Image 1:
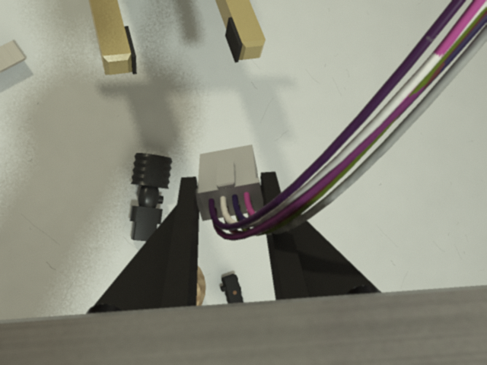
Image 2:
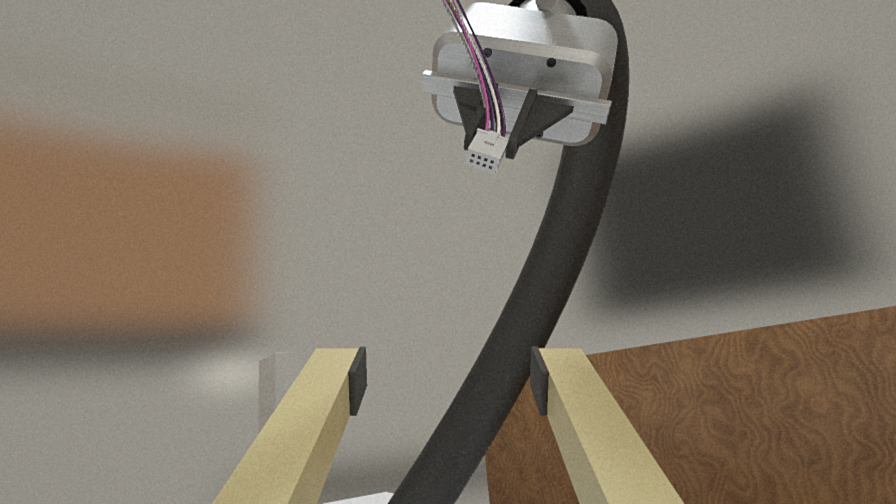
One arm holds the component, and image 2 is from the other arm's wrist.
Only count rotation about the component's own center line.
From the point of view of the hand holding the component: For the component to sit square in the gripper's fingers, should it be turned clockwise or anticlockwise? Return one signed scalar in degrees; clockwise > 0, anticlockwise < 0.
9
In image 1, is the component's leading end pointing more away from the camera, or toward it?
away
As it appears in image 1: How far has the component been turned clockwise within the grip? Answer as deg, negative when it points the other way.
-9
